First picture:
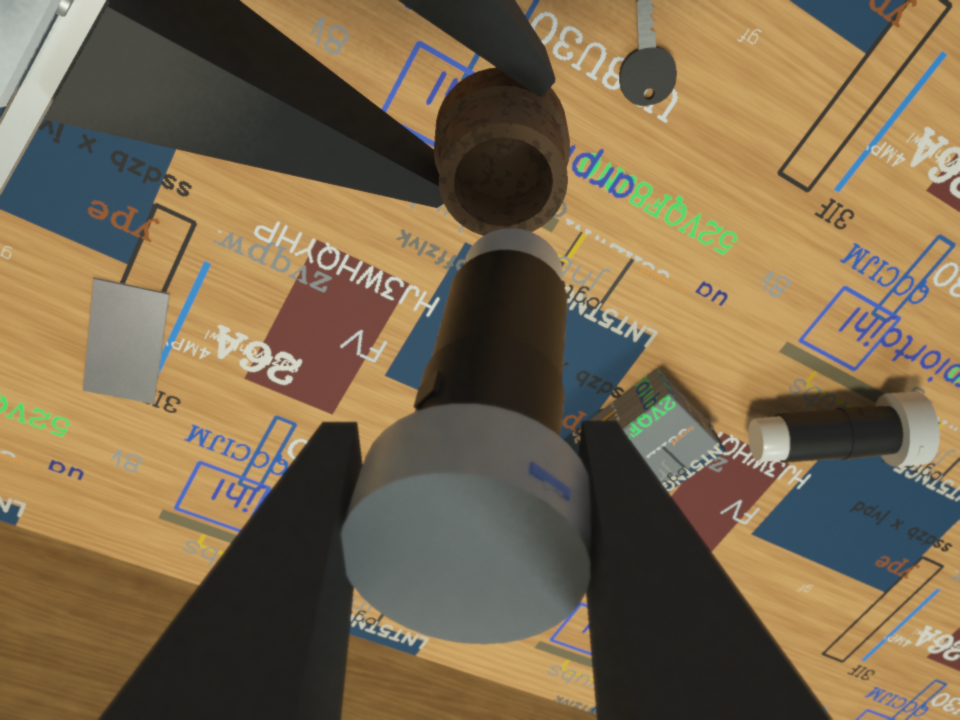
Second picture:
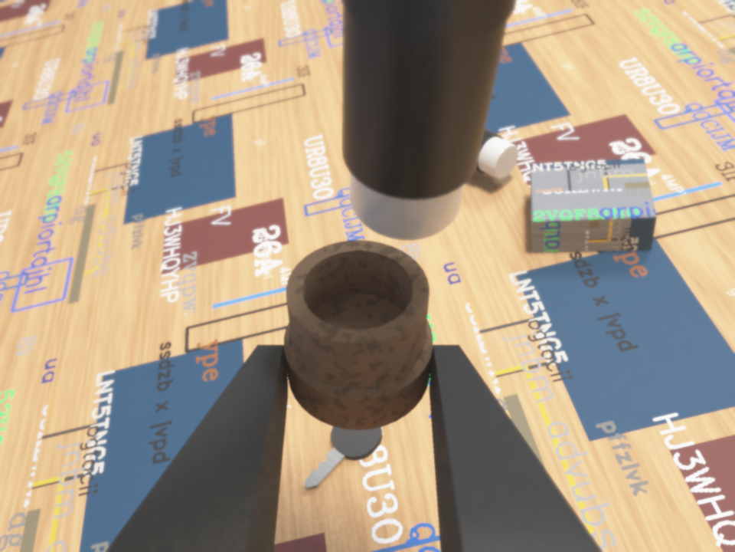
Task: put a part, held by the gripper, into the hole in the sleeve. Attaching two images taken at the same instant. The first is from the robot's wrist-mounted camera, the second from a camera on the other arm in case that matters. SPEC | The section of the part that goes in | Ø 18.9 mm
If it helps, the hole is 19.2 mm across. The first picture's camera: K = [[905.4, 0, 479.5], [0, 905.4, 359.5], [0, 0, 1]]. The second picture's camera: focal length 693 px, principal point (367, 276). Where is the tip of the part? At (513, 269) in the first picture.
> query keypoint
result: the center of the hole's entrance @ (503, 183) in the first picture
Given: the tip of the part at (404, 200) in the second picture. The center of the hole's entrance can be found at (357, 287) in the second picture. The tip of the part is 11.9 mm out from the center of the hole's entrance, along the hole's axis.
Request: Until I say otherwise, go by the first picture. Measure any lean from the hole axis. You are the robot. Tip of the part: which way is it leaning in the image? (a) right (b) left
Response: a

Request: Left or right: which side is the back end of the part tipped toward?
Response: Left

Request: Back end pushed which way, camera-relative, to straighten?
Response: Away from the camera.

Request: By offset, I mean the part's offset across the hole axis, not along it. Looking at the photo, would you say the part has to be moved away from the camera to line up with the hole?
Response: No

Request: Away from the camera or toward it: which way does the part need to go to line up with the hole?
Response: toward

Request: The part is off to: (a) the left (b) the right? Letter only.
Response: b

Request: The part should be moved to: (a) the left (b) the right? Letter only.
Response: a
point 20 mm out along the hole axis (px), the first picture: (505, 238)
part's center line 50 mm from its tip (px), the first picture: (484, 442)
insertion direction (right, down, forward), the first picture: [0.00, -0.64, 0.77]
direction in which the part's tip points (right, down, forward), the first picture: [0.12, -0.59, 0.80]
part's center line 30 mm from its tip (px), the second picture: (421, 47)
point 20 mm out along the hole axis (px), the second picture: (356, 196)
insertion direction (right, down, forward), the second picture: [0.00, 0.71, 0.70]
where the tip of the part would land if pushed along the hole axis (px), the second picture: (402, 252)
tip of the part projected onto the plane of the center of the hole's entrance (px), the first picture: (511, 236)

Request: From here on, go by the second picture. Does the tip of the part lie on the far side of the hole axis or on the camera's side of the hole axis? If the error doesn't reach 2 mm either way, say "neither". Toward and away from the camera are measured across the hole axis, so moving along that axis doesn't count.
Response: far side

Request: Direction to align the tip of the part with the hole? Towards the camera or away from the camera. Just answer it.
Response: towards
